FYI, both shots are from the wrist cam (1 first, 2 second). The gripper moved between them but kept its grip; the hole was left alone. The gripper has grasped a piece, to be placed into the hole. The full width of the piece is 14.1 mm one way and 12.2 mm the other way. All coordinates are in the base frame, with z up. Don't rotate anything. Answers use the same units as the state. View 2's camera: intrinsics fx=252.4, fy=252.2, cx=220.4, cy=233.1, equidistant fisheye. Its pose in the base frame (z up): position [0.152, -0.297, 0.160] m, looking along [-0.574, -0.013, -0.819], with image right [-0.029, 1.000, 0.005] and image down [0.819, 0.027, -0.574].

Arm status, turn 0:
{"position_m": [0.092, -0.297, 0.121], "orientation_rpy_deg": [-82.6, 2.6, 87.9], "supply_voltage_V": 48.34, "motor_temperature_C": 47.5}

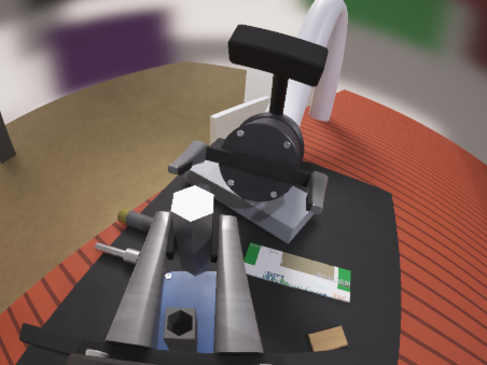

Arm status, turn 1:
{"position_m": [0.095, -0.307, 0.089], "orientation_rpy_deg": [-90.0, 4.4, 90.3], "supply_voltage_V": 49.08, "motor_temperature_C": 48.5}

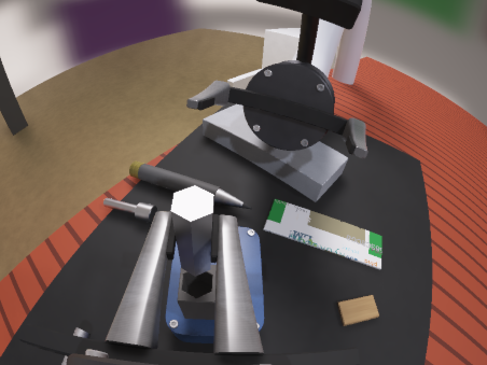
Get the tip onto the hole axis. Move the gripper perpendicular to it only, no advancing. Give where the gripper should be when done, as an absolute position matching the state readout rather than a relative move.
[0.099, -0.307, 0.089]
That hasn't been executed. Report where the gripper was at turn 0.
[0.092, -0.297, 0.121]
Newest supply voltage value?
49.08 V
